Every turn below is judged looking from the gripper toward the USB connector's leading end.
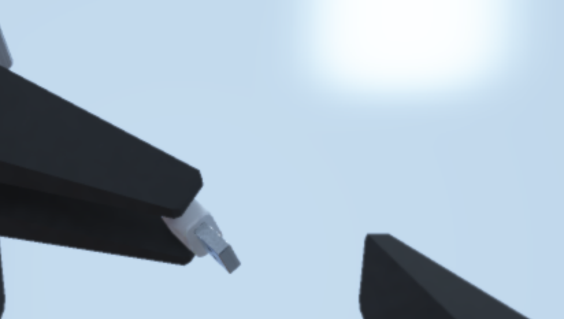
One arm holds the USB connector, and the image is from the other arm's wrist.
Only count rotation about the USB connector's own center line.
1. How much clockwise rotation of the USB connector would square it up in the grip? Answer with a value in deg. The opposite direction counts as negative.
-15
